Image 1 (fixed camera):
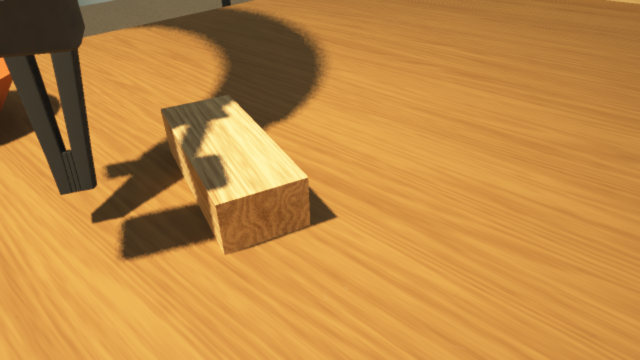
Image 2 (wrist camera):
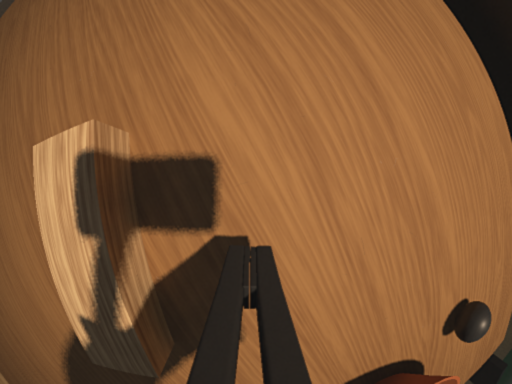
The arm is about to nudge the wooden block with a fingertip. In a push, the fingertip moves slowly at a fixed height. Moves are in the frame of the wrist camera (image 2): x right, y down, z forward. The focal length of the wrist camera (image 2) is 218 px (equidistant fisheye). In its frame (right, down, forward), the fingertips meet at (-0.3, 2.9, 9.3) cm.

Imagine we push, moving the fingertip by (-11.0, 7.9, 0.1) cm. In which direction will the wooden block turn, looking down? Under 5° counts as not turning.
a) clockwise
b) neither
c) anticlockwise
a
